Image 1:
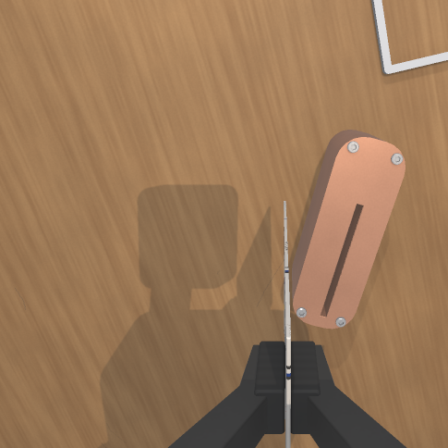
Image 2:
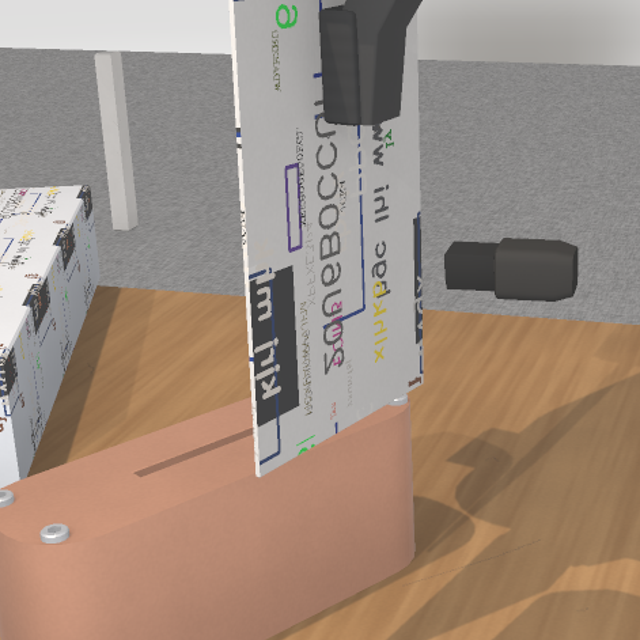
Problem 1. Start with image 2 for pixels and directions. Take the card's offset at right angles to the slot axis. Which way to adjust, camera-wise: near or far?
Far.
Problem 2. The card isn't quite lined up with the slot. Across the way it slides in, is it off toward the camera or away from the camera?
toward
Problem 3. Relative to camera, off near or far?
Near
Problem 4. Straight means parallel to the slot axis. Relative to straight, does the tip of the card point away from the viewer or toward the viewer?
toward
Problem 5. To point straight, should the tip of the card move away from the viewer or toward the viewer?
away
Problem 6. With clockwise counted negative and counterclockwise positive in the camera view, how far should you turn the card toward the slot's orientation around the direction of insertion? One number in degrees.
-15°
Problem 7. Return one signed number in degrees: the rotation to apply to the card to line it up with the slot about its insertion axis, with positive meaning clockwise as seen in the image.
15
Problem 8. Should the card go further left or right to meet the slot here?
left
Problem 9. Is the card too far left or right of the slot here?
right
